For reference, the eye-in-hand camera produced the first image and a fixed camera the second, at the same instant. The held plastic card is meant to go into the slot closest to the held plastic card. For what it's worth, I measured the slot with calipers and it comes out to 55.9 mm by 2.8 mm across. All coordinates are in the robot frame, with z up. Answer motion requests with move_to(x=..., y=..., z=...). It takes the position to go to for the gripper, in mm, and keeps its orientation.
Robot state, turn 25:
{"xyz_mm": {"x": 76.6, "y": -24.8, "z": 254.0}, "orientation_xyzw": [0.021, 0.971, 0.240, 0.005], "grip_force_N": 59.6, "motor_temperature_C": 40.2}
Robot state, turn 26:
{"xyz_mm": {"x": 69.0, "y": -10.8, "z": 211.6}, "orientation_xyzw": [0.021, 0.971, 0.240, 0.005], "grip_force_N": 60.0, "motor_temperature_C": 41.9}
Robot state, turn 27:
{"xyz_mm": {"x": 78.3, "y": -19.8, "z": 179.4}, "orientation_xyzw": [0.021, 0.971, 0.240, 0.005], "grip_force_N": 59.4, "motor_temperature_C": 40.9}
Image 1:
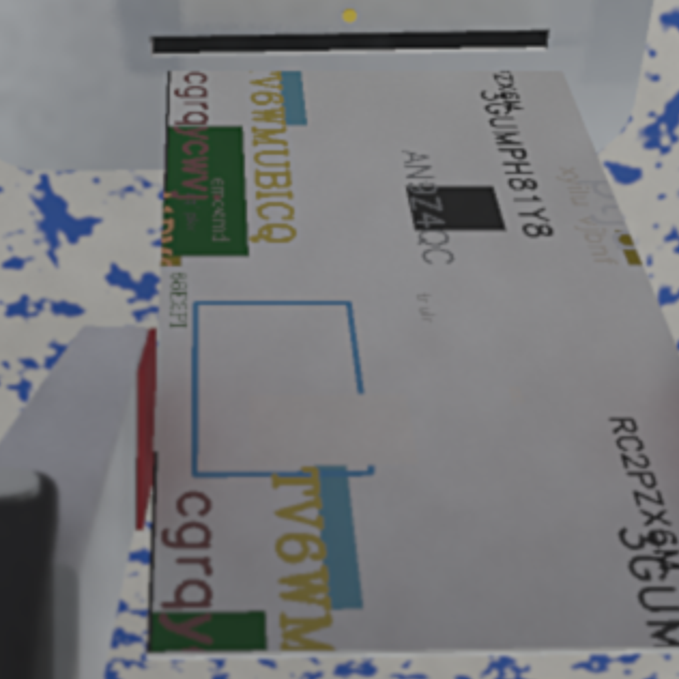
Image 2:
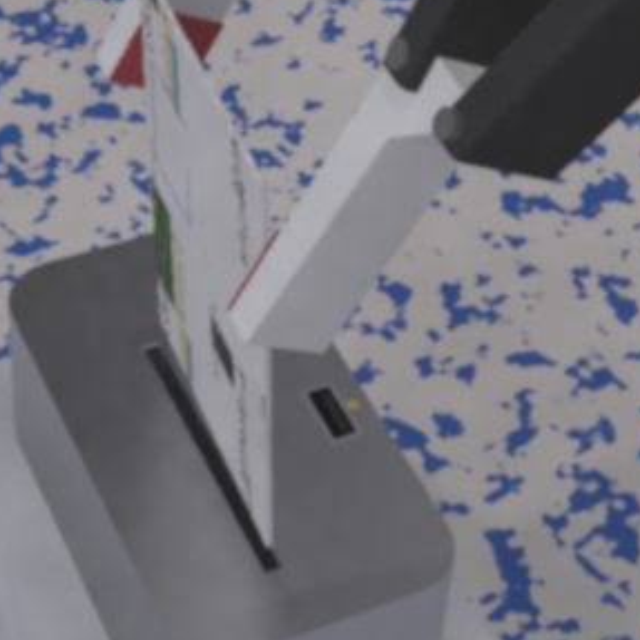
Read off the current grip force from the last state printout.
59.4 N

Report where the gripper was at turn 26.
{"x": 69.0, "y": -10.8, "z": 211.6}

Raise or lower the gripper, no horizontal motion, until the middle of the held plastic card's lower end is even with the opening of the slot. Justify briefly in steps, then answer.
Now at {"x": 78.3, "y": -19.8, "z": 179.4}
Move by {"x": 0.0, "y": 0.0, "z": -8.3}
x: 78.3 + 0.0 = 78.3
y: -19.8 + 0.0 = -19.8
z: 179.4 - 8.3 = 171.1
=> move_to(x=78.3, y=-19.8, z=171.1)
